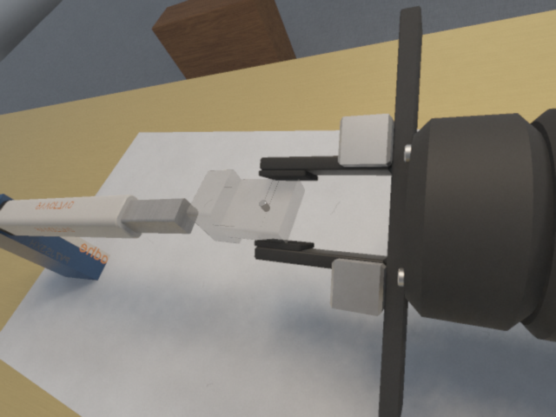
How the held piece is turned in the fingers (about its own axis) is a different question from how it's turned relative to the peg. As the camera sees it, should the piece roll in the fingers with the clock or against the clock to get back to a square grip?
against the clock
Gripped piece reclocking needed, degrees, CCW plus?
+32°
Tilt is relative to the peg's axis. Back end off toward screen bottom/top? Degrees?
Toward screen bottom, 3°
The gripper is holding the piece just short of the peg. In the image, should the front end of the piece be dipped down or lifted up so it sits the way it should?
down
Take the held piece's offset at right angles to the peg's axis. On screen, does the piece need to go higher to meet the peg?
No
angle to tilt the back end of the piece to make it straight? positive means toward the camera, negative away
-5°
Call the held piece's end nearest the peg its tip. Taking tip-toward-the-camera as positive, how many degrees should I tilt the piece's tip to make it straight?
5 degrees
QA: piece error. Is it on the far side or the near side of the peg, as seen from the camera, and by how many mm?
Far side, 4 mm
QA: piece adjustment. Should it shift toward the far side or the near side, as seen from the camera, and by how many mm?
Near side, 4 mm
